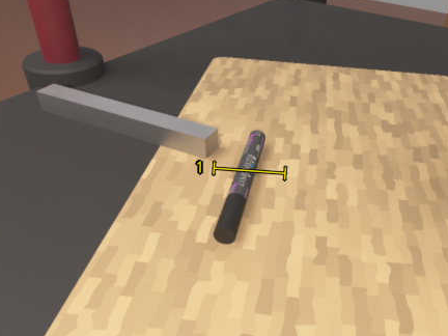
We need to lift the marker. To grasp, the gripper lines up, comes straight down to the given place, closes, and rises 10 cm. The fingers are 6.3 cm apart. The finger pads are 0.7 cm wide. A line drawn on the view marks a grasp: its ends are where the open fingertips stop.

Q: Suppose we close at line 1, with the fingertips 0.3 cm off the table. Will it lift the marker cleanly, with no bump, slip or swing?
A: Yes
